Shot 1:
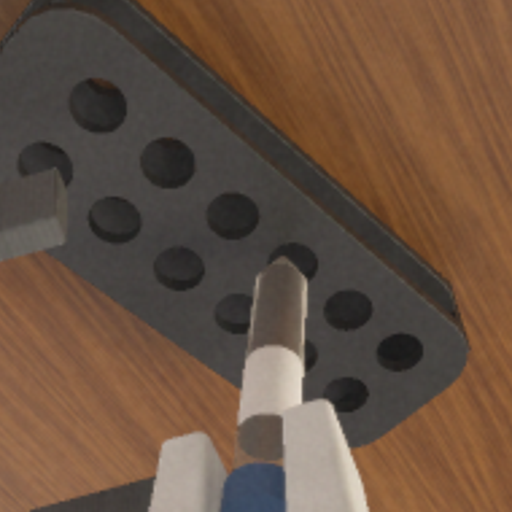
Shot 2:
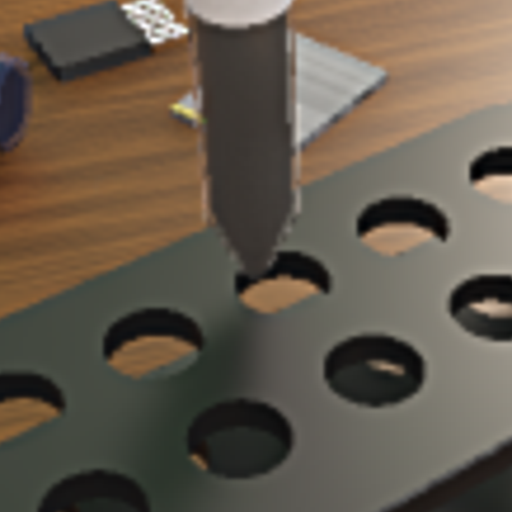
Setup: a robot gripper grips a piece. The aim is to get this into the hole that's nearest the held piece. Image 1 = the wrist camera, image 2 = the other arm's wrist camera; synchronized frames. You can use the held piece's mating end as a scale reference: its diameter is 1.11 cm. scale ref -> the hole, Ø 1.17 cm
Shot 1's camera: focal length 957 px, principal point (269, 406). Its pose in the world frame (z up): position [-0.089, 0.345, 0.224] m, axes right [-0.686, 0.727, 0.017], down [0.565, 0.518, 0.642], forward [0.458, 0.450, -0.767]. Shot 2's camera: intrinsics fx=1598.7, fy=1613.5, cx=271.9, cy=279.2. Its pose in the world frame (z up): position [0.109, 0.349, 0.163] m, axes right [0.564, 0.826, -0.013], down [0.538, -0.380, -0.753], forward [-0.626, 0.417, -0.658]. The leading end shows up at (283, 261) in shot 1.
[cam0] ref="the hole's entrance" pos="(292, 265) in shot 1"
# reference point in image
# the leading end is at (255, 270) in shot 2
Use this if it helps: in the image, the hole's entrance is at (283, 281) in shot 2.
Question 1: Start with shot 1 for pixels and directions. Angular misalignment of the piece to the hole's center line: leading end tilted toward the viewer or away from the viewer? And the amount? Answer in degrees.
away, 1°
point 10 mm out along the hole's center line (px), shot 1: (294, 289)
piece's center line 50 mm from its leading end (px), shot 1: (270, 403)
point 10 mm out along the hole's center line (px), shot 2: (282, 217)
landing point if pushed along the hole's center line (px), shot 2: (255, 291)

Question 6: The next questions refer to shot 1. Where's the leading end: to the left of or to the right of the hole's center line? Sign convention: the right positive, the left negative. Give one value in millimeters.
-2.1
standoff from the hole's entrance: 3.2 mm
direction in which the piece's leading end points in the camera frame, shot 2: [0.03, 0.70, 0.71]
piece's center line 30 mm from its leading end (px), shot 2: (243, 67)

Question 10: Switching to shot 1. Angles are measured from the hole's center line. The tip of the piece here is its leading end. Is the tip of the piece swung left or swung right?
It's swung right.
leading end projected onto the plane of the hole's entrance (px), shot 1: (282, 254)

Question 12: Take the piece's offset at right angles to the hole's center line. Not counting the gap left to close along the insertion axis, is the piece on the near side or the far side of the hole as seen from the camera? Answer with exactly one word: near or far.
near

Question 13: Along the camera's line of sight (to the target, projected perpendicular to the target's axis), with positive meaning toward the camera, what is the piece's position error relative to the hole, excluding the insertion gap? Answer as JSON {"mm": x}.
{"mm": 3.0}

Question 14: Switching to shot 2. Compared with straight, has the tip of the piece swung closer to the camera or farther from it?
farther

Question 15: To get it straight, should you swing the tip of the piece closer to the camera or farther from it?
closer
